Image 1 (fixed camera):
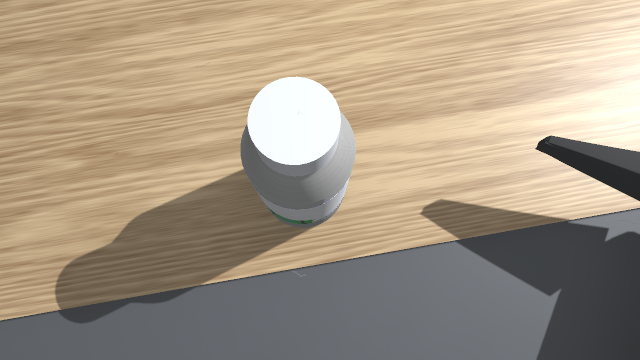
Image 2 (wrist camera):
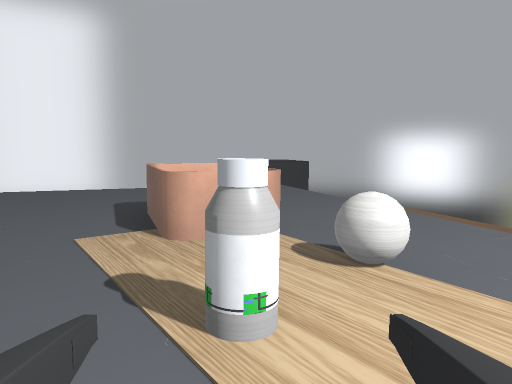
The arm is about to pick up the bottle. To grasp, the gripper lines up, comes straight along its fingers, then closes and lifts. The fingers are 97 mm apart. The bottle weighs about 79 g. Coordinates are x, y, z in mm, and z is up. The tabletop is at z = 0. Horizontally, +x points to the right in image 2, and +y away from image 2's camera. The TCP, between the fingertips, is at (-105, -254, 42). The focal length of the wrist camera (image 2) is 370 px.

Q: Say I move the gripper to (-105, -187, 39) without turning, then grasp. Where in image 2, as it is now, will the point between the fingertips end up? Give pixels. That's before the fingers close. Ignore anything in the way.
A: (249, 270)

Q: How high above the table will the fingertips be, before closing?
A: 39 mm

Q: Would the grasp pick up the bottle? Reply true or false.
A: false
